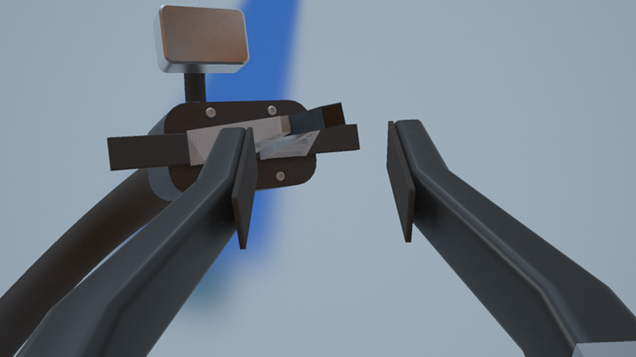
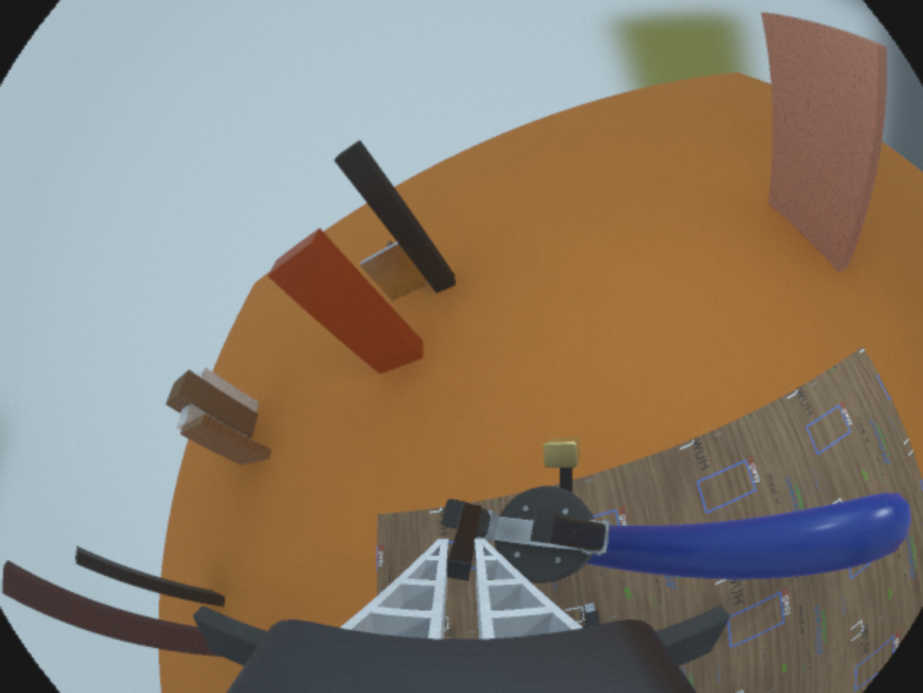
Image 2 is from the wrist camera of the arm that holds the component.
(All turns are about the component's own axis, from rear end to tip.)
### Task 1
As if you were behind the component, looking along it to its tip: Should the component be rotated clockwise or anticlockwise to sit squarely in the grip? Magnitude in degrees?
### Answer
Anticlockwise, 8°
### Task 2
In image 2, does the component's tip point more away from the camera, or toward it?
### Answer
Away
